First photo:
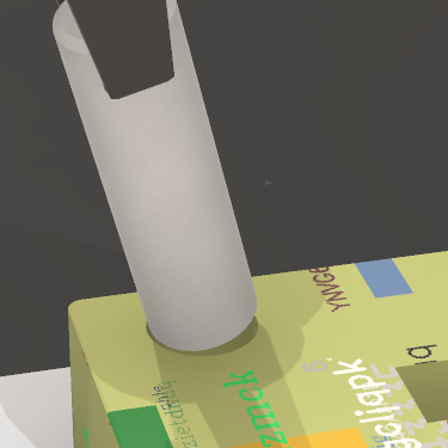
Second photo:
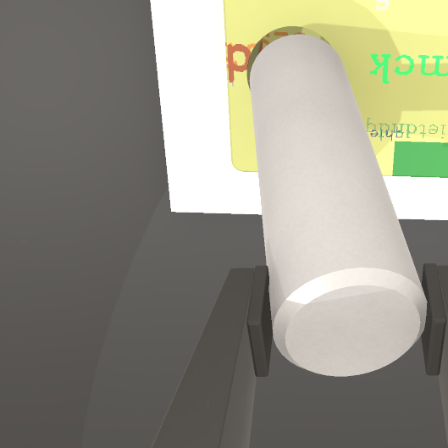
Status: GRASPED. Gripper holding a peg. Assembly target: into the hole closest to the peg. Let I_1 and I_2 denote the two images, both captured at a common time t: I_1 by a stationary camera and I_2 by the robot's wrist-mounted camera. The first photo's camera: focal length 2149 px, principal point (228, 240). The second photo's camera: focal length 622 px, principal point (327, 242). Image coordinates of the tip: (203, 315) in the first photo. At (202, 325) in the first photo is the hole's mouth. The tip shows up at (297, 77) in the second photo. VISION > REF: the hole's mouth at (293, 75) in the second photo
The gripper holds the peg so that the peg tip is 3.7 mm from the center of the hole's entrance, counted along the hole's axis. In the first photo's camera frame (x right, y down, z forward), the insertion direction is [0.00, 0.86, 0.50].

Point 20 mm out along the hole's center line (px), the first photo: (201, 256)
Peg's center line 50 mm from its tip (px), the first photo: (159, 167)
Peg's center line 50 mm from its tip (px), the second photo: (318, 176)
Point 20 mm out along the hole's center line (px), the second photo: (288, 90)
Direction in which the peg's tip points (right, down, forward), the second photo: [-0.14, -0.65, 0.75]
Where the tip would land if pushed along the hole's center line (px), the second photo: (298, 75)
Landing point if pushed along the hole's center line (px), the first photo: (203, 327)

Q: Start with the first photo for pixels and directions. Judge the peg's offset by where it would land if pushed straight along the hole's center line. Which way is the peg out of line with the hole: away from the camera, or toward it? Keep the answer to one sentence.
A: It is out of line toward the camera.

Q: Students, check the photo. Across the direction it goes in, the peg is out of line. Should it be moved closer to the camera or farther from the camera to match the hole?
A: Farther

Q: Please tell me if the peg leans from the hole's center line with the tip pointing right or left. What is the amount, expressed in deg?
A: Right, 11.7°

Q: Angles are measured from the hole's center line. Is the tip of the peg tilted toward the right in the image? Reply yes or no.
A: yes

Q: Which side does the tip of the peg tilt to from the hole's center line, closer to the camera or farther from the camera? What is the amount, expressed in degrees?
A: Farther, 13.3°

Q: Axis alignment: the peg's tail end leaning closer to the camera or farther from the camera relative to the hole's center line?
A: Closer

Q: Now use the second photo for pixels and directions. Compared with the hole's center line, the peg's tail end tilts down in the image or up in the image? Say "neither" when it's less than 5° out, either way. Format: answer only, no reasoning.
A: Down

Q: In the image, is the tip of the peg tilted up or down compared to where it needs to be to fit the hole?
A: up
